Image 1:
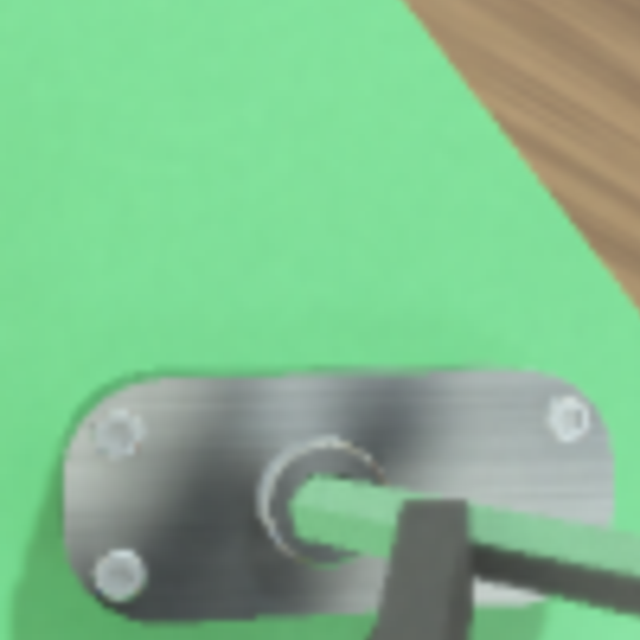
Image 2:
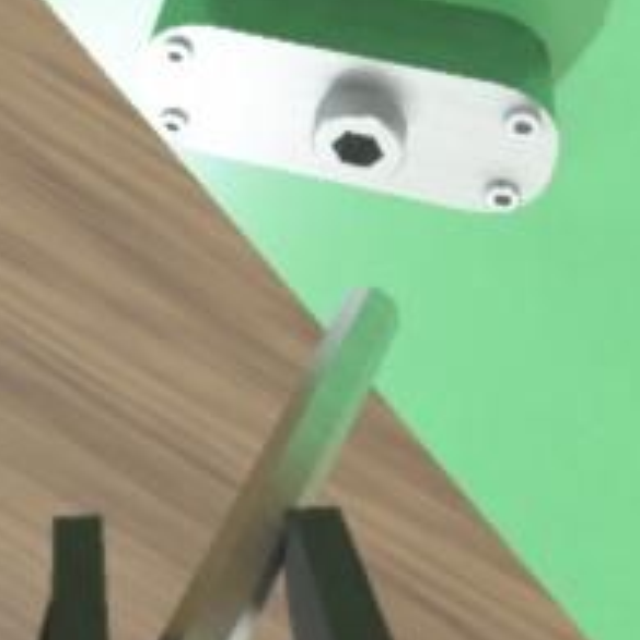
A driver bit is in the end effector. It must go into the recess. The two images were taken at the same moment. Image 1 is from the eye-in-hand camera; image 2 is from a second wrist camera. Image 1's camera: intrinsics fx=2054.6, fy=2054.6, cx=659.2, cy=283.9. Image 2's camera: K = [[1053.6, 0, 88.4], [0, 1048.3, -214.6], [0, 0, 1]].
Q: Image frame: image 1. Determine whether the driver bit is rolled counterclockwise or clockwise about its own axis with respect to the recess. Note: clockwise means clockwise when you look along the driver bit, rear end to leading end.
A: clockwise

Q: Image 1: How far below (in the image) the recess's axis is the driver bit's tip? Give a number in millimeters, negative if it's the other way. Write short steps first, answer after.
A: Leading end at [319, 508], recess at [328, 504]
Gap along the axis ≈ 21.5 mm
Pushed straight in, it lands at [287, 482]
Its miss has a component of 23.5 px up in the image
Scale that way ≈ 9.56 px/mm
Offset = 23.5 / 9.56 = 2.5 mm
Answer: -2.5

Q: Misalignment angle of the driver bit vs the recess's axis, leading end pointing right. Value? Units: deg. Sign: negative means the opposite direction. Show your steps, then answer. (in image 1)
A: Leading end at [319, 508]
30 mm back along its center line: [492, 544]
If it were straight, that would be at [378, 555]
The difference has a component of 118.1 px right
At about 12.12 px/mm, that's 118.1 / 12.12 = 9.7 mm
Its rear end leans asin(9.7 / 30) = 19° that way, so its leading end points left
Answer: -19
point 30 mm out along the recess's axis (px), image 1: [381, 545]
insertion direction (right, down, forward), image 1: [-0.31, -0.02, 0.95]
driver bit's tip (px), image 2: [377, 302]
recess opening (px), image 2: [357, 149]
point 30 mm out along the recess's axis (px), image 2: [338, 343]
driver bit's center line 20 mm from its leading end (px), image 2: [307, 438]
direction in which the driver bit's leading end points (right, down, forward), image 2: [0.58, -0.41, 0.70]
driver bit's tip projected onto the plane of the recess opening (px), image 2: [385, 168]
